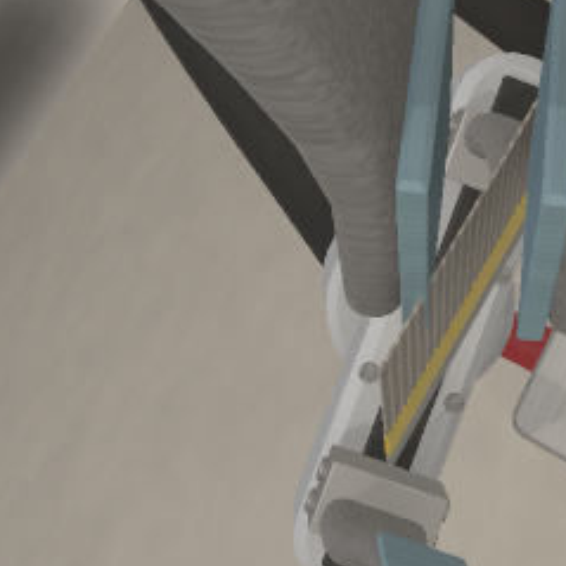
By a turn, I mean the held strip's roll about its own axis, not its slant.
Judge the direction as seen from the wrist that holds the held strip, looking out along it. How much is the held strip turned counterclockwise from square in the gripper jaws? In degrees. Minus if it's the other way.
-23
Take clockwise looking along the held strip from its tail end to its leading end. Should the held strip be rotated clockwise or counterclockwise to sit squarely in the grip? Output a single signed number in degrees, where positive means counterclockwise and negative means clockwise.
23
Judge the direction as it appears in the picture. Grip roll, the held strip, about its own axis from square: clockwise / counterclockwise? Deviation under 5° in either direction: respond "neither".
clockwise
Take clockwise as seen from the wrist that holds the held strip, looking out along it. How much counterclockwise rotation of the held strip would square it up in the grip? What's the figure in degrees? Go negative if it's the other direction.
23
